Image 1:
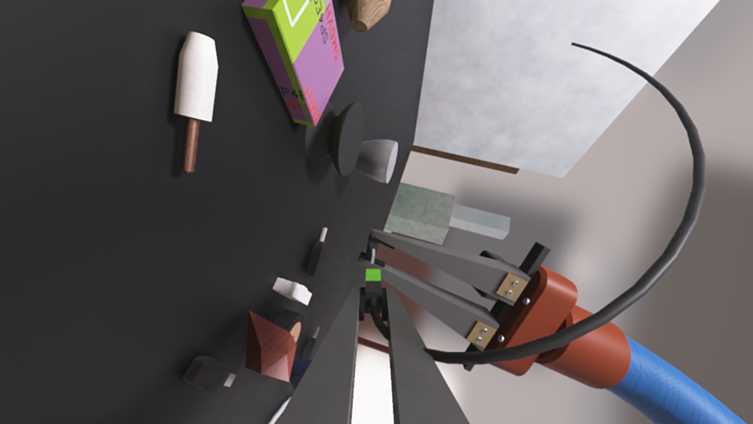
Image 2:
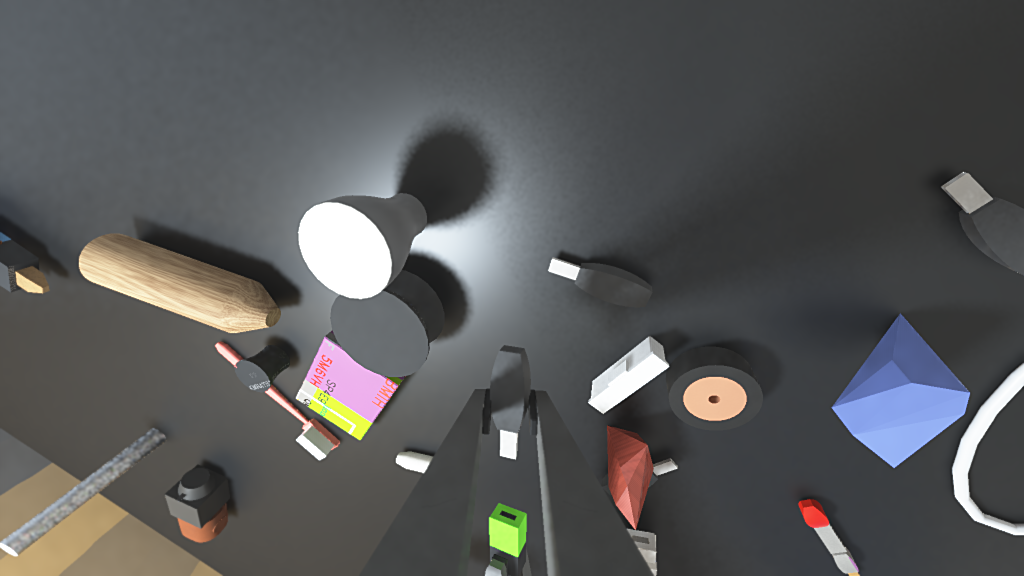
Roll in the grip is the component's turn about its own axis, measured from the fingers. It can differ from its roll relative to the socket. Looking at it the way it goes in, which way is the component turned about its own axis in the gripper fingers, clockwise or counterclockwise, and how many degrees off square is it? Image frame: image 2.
17° clockwise

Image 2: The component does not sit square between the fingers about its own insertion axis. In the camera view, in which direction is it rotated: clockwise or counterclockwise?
Clockwise

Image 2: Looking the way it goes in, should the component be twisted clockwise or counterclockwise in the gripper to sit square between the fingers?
It should be twisted counterclockwise in the gripper.

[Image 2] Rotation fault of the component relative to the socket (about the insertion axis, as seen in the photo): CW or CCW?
CCW

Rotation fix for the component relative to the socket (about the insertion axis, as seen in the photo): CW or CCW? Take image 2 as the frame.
CW
